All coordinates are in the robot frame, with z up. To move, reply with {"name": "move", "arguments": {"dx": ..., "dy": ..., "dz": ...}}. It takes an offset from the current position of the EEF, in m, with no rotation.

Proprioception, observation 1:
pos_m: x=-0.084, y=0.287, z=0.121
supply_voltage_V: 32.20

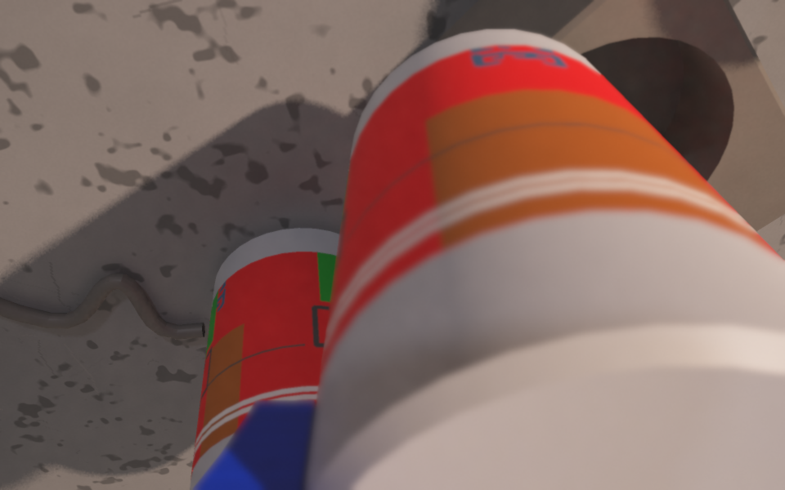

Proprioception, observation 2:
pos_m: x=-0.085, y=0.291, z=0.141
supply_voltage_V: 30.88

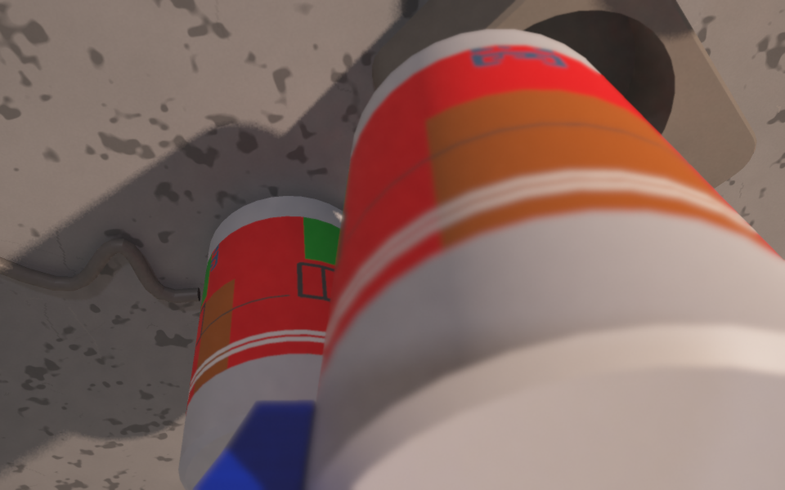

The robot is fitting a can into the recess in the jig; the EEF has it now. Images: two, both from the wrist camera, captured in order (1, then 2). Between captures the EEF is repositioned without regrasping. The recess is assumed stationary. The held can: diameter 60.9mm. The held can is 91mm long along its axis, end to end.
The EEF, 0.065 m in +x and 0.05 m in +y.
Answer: {"name": "move", "arguments": {"dx": 0.065, "dy": 0.050, "dz": 0.000}}
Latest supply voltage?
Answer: 30.88 V
